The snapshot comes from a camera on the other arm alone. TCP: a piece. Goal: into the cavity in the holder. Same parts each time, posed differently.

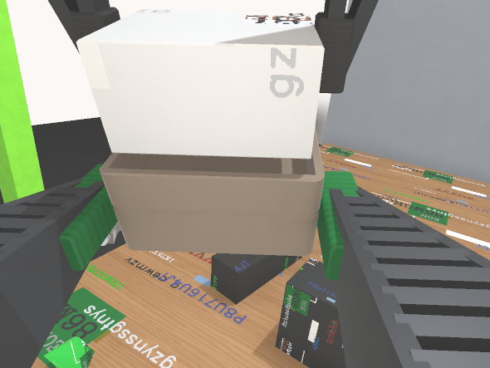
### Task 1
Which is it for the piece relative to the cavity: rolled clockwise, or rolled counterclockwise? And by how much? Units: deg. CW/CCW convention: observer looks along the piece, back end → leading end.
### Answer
0°
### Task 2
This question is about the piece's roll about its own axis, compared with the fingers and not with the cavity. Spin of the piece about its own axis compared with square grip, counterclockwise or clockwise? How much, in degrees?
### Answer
0°
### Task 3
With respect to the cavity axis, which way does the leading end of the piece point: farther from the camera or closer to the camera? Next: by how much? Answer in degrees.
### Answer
0°
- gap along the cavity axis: 3 mm

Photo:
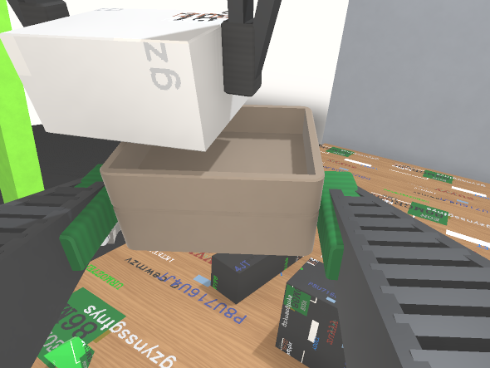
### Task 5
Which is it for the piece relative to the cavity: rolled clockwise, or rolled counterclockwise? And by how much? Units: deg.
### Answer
13° clockwise
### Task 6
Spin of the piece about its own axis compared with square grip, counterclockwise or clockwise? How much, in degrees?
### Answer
0°
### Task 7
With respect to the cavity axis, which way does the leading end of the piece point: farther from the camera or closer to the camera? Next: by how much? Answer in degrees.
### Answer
1° closer
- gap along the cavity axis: 2 mm

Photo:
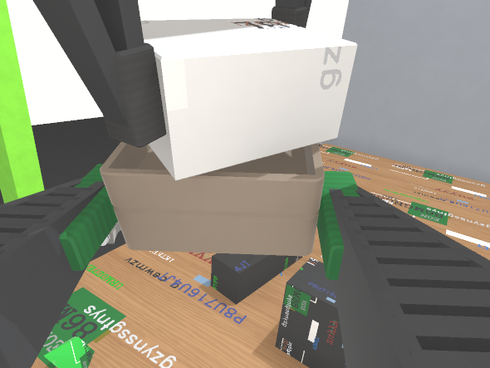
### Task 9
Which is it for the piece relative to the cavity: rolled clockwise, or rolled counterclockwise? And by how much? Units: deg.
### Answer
35° counterclockwise
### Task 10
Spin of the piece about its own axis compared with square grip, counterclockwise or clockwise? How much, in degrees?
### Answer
27° clockwise
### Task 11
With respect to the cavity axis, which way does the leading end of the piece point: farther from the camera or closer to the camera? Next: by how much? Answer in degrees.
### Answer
2° closer
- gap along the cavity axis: 1 mm

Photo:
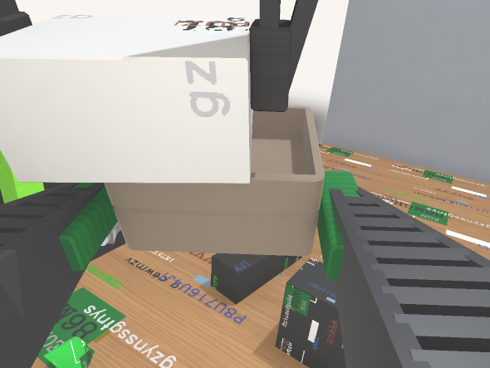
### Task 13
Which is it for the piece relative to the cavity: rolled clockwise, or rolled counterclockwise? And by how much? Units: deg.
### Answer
3° counterclockwise
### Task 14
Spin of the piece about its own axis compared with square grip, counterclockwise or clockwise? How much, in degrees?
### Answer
5° counterclockwise
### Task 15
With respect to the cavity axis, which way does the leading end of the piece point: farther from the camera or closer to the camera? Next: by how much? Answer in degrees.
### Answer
0°
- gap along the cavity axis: 3 mm

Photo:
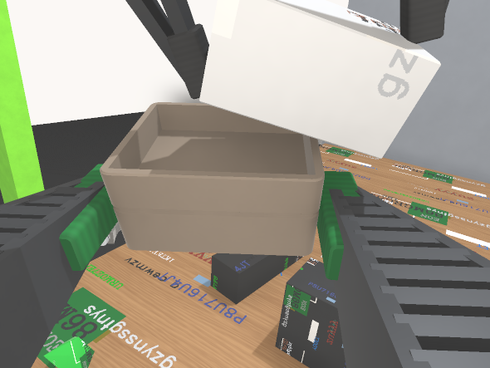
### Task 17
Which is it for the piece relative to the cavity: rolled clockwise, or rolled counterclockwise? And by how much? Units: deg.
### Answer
2° clockwise
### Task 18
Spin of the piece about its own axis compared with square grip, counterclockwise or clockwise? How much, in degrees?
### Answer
0°
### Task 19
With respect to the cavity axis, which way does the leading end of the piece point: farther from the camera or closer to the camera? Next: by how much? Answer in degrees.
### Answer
1° farther
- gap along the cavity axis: 6 mm

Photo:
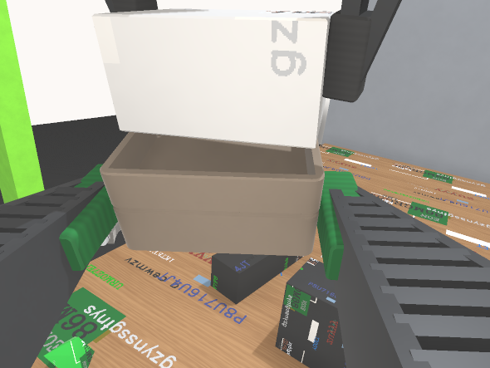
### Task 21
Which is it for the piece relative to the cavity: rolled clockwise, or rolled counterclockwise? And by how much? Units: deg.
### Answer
10° clockwise
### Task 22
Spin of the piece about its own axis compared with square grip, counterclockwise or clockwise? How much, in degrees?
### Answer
13° counterclockwise
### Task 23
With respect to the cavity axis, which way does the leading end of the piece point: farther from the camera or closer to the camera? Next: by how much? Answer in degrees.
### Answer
6° closer
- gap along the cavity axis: 5 mm

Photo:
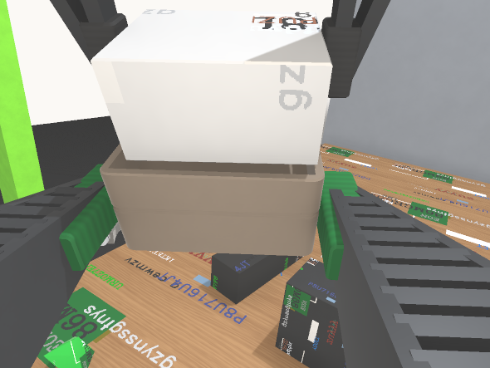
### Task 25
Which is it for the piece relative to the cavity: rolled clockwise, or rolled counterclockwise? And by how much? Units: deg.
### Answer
0°
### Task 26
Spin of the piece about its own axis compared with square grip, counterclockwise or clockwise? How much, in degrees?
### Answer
0°
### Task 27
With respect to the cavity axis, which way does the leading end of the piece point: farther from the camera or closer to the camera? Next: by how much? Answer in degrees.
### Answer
5° farther
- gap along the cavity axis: 2 mm

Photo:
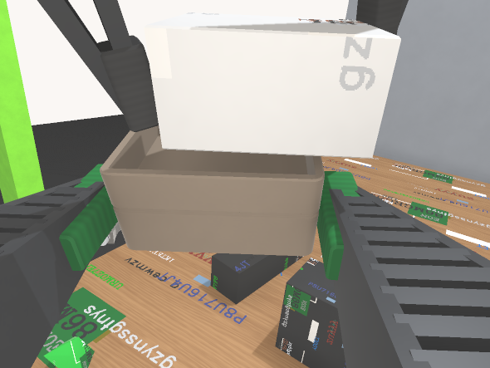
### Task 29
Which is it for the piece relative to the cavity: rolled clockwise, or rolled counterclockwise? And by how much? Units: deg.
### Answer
0°
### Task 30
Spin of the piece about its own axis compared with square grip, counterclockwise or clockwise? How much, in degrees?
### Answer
28° clockwise
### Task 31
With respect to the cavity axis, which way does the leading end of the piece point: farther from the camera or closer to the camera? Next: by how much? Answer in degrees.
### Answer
5° closer
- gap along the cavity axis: 4 mm
